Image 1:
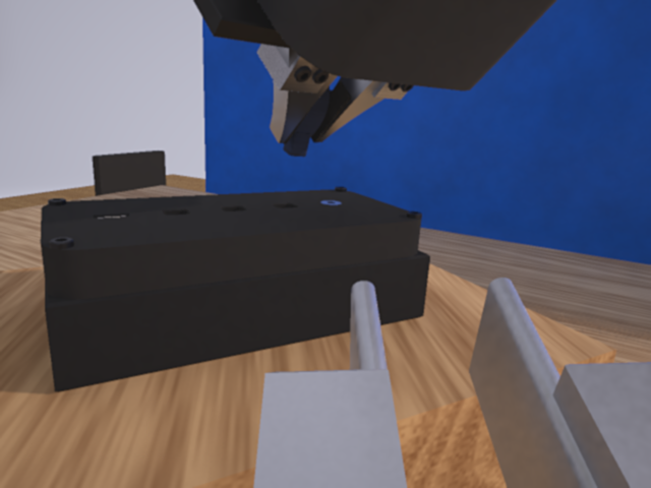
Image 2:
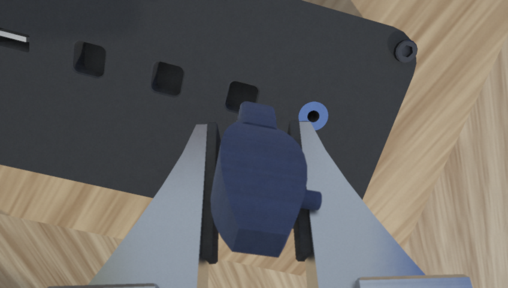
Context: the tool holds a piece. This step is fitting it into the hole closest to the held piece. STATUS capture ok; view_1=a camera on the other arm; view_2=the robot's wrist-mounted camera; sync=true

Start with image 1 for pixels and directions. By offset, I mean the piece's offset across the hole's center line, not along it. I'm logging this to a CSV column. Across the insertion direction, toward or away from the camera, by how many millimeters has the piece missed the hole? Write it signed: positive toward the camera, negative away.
-2.0

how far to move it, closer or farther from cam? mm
closer, 2.0 mm

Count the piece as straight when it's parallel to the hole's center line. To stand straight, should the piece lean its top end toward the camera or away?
away

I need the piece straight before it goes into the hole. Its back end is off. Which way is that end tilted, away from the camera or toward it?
Toward the camera.

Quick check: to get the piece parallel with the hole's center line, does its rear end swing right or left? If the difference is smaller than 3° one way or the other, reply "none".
Left

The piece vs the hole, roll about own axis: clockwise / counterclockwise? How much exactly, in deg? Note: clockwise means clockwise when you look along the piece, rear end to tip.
2° counterclockwise

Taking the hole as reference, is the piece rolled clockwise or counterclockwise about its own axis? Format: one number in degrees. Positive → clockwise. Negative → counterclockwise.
-2

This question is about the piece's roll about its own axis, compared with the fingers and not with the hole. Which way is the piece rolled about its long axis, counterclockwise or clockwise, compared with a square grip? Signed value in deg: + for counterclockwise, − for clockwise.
-14

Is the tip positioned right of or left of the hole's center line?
Right

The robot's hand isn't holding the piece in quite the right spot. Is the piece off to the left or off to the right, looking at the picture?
It's off to the right.

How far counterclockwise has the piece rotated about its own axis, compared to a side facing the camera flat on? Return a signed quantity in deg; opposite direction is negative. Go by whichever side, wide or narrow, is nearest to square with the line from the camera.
29
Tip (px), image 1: (294, 153)
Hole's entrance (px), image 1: (284, 205)
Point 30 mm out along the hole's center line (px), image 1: (286, 135)
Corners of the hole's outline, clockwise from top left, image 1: (270, 203), (289, 202), (298, 207), (279, 208)
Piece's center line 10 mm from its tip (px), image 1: (299, 130)
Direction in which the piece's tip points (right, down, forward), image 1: [-0.23, 0.87, 0.44]
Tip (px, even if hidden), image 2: (254, 118)
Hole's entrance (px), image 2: (241, 98)
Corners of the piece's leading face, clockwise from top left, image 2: (242, 100), (274, 106), (266, 134), (235, 128)
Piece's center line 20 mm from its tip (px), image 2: (256, 168)
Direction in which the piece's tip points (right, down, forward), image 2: [-0.02, -0.56, 0.83]
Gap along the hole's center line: 22.4 mm
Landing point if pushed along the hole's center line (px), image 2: (254, 100)
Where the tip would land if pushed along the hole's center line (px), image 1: (292, 204)

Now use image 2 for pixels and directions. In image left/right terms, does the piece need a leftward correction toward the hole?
Yes

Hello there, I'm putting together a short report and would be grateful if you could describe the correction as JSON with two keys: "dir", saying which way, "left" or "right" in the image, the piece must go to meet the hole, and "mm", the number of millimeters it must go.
{"dir": "left", "mm": 4.0}
